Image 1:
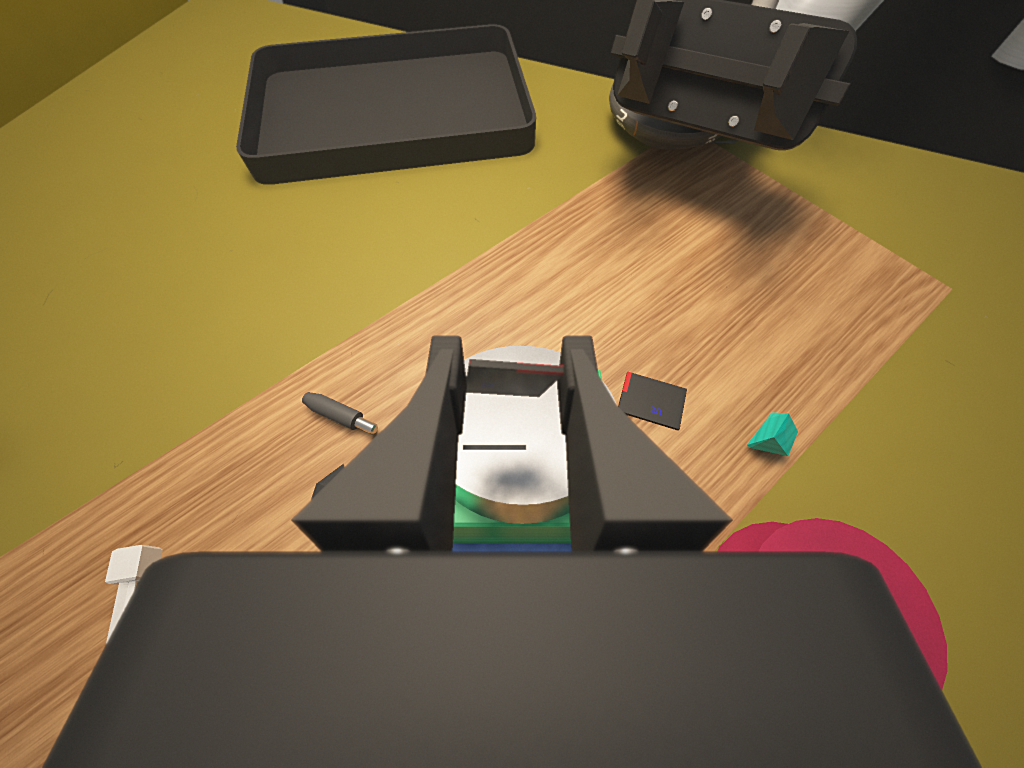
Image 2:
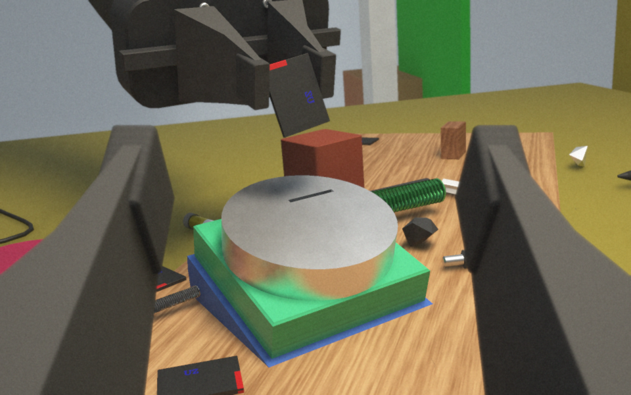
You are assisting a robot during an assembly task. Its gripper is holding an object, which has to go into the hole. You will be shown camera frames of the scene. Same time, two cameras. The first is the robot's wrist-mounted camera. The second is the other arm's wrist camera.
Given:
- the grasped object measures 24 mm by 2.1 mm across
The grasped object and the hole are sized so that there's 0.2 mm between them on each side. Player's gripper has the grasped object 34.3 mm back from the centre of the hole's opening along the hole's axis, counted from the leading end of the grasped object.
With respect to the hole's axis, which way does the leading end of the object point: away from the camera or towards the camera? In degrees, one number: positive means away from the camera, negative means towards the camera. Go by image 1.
+29
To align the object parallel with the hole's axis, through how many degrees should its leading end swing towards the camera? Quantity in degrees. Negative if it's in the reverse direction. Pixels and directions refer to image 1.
+29
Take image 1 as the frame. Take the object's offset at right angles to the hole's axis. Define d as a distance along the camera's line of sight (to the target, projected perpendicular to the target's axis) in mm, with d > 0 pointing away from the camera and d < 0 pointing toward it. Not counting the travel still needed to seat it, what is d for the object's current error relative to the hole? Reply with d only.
-2
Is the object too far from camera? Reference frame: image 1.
No
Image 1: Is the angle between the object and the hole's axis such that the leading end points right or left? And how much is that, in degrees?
Left, 7 degrees
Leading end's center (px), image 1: (502, 391)
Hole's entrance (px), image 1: (494, 447)
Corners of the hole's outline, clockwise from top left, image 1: (462, 444), (526, 444), (526, 449), (462, 449)
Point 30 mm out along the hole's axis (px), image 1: (491, 396)
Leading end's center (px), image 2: (307, 129)
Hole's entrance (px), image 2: (311, 195)
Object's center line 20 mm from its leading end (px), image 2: (292, 86)
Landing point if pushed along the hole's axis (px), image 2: (303, 195)
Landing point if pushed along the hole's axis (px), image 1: (503, 450)
